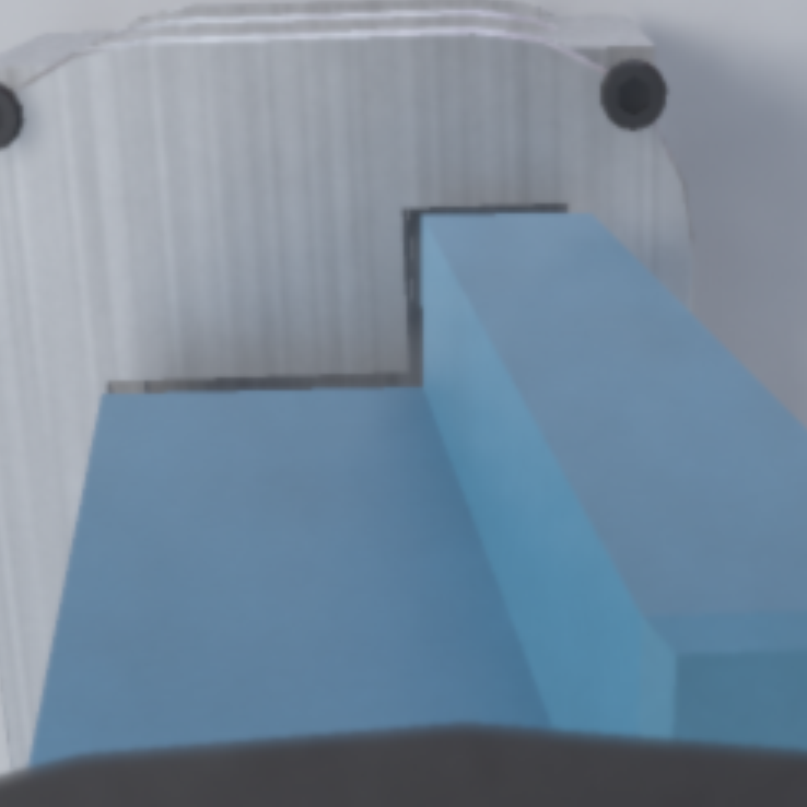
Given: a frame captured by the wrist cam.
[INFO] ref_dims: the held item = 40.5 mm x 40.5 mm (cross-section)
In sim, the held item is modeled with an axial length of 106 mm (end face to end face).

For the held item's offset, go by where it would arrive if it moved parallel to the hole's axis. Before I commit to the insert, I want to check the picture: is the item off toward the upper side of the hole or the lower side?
It's off toward the upper side in the picture.
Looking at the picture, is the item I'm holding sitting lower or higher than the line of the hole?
higher
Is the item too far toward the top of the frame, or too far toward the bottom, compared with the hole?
Too far toward the top
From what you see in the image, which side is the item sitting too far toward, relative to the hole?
The right
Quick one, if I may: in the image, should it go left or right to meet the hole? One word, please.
left
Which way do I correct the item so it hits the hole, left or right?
left
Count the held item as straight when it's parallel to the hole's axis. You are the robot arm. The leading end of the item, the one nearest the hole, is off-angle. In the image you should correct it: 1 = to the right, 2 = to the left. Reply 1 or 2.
1
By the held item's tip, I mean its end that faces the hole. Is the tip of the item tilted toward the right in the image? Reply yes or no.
no
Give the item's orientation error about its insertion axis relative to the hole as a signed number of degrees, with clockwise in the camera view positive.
2°
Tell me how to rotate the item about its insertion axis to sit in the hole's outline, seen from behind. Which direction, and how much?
Counterclockwise, 2 degrees
